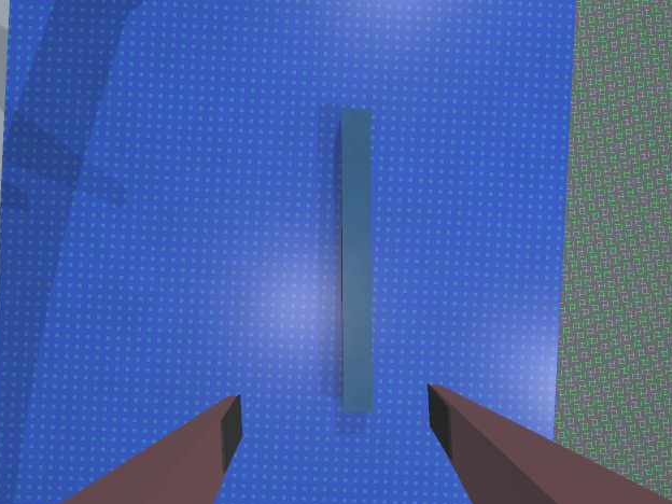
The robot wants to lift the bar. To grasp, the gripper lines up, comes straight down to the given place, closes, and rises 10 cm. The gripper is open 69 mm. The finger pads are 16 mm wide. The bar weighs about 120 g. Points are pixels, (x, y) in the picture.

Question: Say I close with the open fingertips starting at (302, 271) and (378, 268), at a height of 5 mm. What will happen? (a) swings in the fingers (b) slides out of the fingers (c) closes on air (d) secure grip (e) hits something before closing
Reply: d
